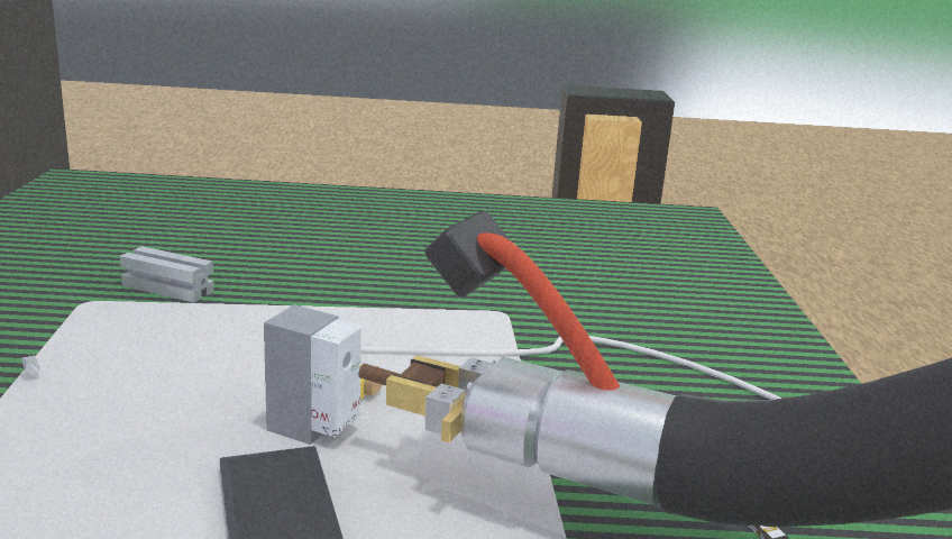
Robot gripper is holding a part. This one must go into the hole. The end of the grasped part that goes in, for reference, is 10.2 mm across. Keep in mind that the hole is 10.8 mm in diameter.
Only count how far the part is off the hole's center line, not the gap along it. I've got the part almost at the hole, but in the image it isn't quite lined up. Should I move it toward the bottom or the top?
top
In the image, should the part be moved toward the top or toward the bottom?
Top
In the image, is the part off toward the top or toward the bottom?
Bottom
